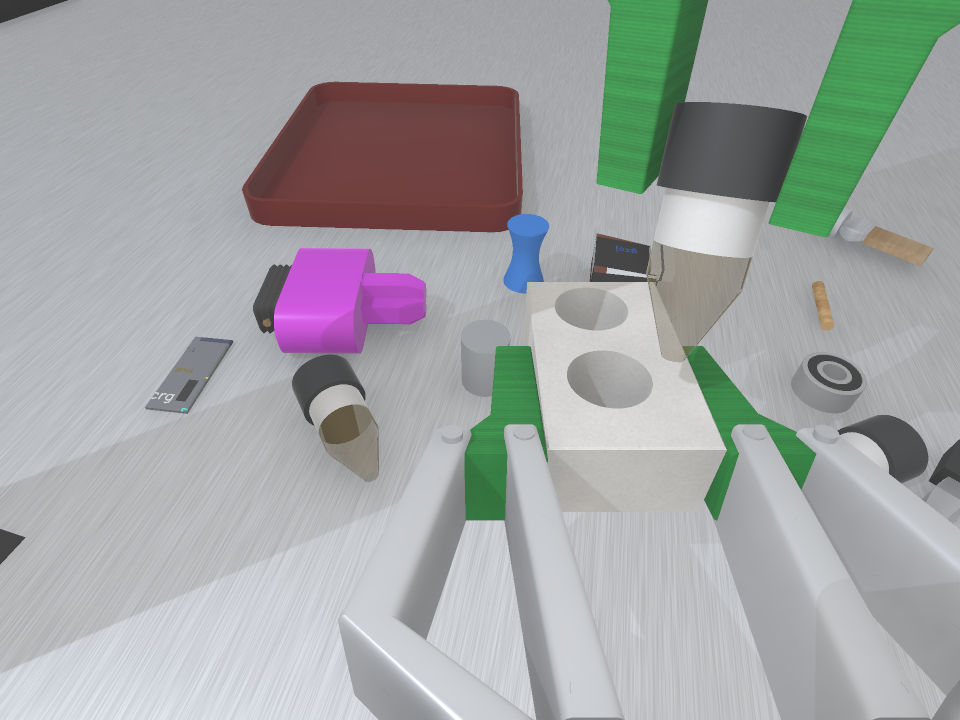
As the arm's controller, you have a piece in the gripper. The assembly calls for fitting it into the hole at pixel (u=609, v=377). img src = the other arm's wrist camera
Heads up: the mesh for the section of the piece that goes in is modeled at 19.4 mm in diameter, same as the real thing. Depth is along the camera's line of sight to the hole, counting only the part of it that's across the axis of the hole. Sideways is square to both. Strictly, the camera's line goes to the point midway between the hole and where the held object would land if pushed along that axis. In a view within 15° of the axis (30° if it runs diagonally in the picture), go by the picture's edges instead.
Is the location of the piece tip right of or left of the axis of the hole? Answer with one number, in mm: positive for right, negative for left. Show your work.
Tip at [672, 358], hole at [609, 377]
Gap along the axis ≈ 10.3 mm
Pushed straight in, it lands at [662, 391]
Its miss has a component of 54.6 px right
Scale that way ≈ 4.38 px/mm
Offset = 54.6 / 4.38 = 12.5 mm
Answer: 12.5

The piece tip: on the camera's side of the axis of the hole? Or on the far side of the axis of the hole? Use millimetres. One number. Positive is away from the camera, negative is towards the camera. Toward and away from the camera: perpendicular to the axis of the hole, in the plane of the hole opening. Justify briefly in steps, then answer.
Tip at [672, 358], hole at [609, 377]
Gap along the axis ≈ 10.3 mm
Pushed straight in, it lands at [662, 391]
Its miss has a component of 0.2 px towards the camera
Scale that way ≈ 2.8 px/mm
Offset = 0.2 / 2.8 = 0.1 mm
Answer: -0.1

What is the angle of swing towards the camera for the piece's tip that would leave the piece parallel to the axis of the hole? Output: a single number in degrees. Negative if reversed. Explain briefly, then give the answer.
If it were straight, the piece would be seen about 52° from end-on
It's seen about 72° from end-on
Its tail end leans 72 - 52 = 20° away from the camera, so its tip points towards the camera
Answer: -20

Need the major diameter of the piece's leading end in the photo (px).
23 px

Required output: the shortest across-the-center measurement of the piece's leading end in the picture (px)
7 px

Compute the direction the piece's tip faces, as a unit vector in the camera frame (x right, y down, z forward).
[-0.12, 0.92, 0.36]

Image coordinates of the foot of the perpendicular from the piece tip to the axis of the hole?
[616, 344]

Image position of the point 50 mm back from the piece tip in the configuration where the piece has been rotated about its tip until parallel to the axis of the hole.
[744, 124]
